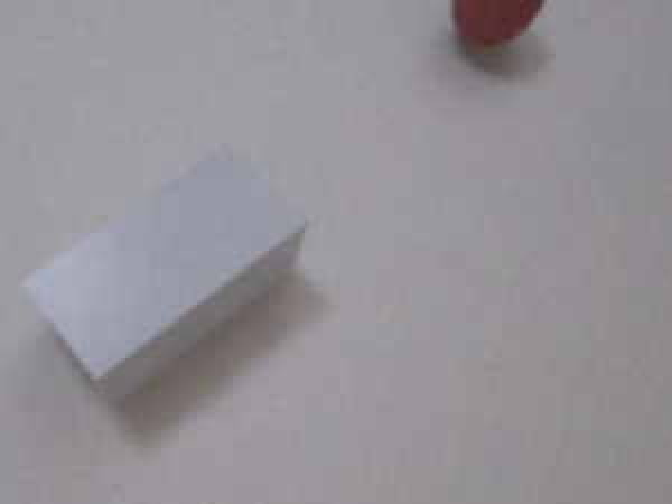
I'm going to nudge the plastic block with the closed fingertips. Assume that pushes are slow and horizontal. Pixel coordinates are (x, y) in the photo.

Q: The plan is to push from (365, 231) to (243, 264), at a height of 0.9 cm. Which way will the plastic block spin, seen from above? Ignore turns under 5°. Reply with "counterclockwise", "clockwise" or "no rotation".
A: no rotation
